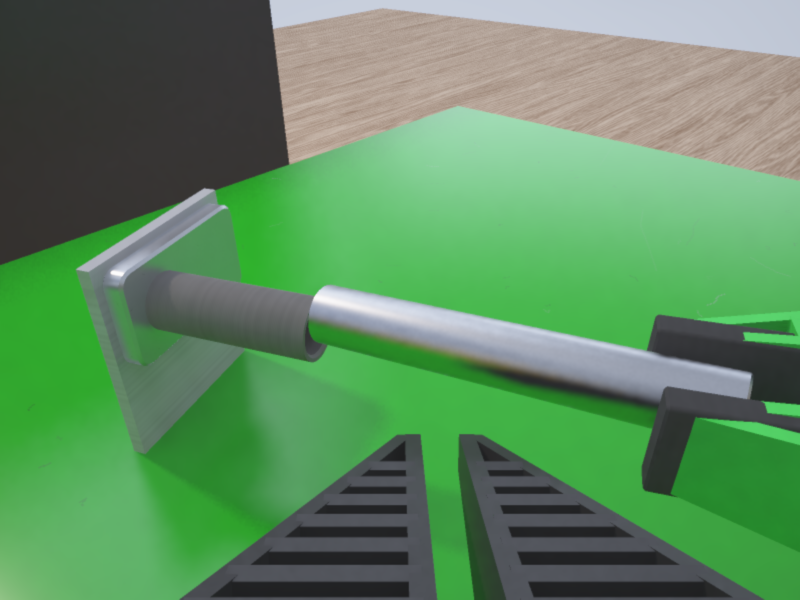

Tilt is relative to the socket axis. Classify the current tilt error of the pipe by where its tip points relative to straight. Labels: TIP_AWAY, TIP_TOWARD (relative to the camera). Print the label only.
TIP_AWAY

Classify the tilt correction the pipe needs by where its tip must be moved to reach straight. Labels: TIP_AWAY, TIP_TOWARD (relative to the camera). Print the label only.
TIP_TOWARD

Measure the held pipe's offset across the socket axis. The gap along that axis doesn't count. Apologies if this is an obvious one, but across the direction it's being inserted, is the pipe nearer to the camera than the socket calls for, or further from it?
nearer

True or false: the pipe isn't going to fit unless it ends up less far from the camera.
False

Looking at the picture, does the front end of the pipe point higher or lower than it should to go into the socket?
higher

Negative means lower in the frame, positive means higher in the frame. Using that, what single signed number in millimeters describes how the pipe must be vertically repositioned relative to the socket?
-4.7 mm
